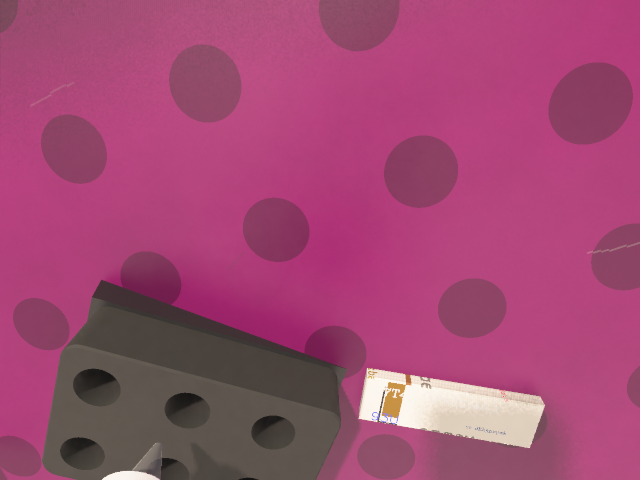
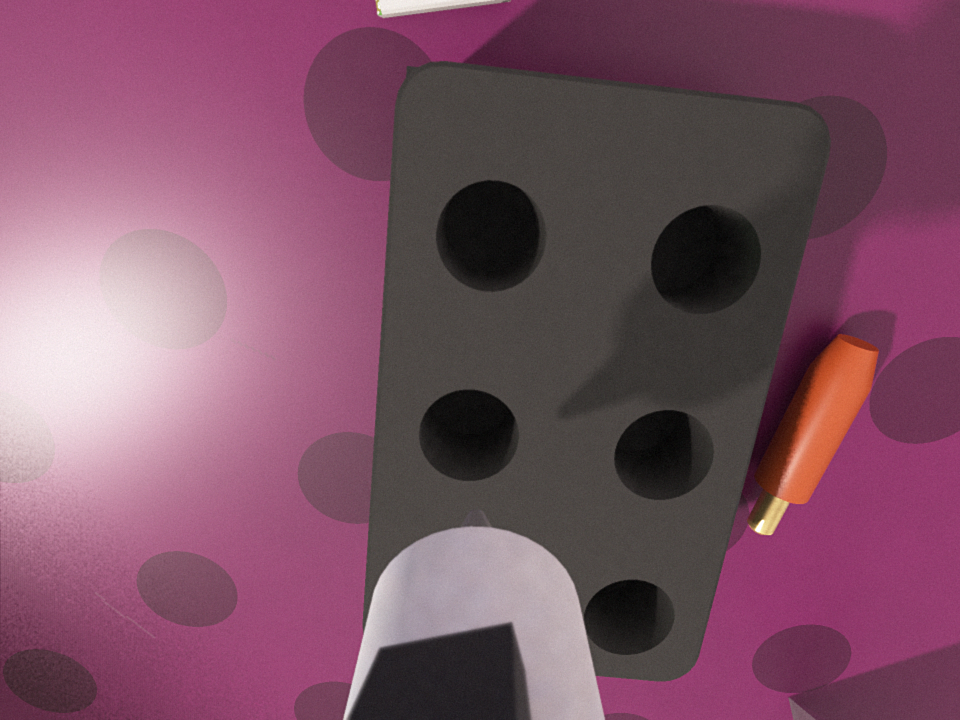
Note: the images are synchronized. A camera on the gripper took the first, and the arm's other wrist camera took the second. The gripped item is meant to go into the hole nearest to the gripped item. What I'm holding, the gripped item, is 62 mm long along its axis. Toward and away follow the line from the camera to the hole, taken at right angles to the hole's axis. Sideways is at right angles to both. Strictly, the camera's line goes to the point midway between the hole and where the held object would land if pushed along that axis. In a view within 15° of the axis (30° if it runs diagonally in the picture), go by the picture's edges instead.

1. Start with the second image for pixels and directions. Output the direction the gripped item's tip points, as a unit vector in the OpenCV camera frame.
[0.00, -0.32, 0.95]
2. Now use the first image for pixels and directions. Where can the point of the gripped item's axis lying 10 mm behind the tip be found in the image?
(146,473)
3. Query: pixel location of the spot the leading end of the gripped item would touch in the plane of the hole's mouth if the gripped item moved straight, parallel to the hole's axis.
(171,411)
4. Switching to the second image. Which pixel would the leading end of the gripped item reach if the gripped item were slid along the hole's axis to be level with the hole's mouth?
(477,466)
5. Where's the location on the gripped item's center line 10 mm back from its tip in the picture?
(475,565)
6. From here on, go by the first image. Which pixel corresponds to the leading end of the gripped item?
(158,445)
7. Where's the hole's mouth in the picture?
(187,410)
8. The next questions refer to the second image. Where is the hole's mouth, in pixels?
(468,436)
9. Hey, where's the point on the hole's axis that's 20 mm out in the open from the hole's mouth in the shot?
(465,505)
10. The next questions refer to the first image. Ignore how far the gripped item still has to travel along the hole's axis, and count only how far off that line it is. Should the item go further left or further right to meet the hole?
right
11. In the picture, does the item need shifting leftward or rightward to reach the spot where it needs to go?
It needs shifting rightward.
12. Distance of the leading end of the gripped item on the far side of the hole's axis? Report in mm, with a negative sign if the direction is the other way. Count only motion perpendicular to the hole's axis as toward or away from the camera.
2
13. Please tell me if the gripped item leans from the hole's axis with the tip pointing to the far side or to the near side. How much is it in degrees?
0°
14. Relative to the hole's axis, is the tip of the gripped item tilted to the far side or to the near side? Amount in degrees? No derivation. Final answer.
0°
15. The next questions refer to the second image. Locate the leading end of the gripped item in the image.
(476,517)
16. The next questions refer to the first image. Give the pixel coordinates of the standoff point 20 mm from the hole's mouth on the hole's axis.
(170,460)
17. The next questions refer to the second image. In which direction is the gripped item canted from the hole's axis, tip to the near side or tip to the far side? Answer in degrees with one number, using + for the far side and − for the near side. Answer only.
-1
